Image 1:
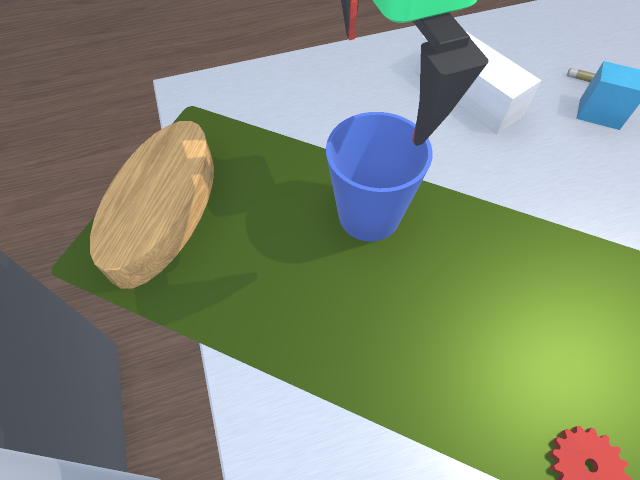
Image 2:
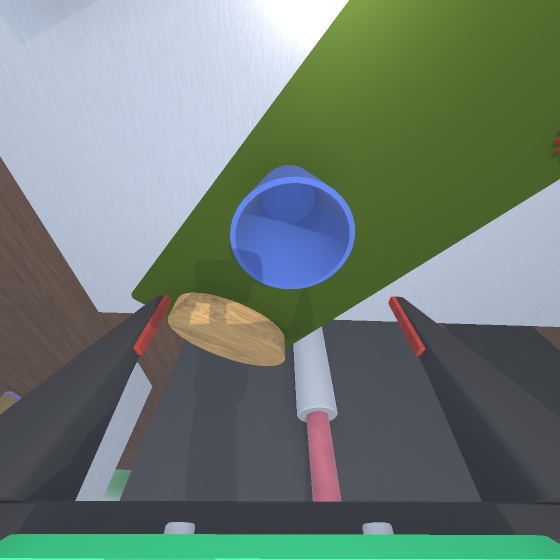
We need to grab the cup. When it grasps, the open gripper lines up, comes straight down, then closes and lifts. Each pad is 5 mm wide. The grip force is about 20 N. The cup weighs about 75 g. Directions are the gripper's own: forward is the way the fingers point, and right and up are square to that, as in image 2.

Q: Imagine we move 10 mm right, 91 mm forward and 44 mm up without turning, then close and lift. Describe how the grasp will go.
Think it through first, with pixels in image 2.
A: Open fingertips: (215, 162) and (373, 162)
Their height above the table: 60 mm
Way in: clear.
The fingers overlap it by 34 mm from their tips.
They only catch its edge, so the first finger pushes it aside.
Answer: A finger catches its edge, and pushes it aside.

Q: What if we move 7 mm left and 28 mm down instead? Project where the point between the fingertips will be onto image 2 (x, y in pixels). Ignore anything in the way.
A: (267, 335)

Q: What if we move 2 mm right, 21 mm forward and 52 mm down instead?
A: (282, 332)

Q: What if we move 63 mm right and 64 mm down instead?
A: (373, 369)

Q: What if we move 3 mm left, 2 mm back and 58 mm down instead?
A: (274, 367)

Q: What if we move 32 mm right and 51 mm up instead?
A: (369, 196)

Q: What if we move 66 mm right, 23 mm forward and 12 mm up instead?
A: (401, 254)

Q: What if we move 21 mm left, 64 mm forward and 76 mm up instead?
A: (239, 103)

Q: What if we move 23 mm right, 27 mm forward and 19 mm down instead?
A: (315, 292)
